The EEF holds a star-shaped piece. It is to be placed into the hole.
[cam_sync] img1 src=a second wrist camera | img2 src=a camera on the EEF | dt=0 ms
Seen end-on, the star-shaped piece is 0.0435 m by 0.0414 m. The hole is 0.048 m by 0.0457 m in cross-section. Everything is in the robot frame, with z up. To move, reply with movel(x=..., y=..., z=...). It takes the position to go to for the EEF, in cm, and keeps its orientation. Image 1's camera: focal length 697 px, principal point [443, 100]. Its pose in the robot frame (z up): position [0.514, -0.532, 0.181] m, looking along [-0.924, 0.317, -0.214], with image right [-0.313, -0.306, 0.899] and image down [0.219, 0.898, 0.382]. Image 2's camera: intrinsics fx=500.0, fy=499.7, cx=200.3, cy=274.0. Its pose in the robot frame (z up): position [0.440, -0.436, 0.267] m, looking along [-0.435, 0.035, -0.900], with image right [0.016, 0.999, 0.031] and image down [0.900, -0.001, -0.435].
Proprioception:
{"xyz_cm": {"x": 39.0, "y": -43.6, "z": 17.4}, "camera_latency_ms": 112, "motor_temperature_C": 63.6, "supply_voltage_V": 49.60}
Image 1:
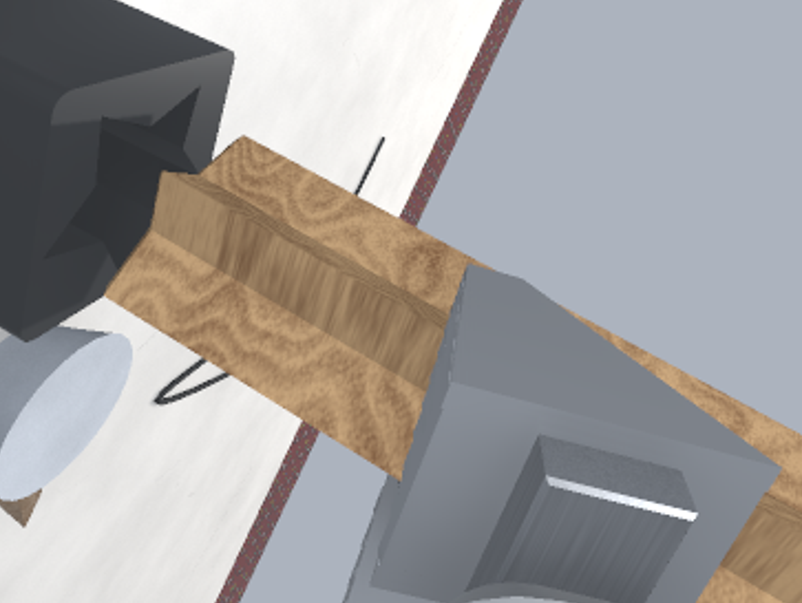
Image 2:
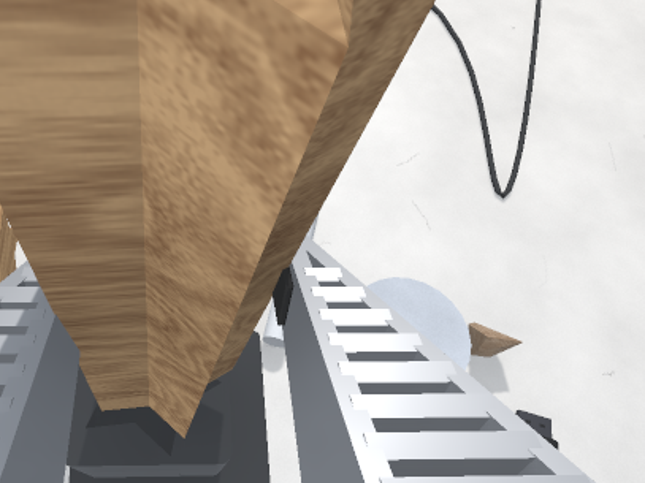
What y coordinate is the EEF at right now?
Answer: -43.6

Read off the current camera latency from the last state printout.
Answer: 112 ms

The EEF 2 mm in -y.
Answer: movel(x=39.0, y=-43.8, z=17.4)

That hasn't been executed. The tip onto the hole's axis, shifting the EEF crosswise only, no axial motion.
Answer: movel(x=39.2, y=-44.1, z=17.4)
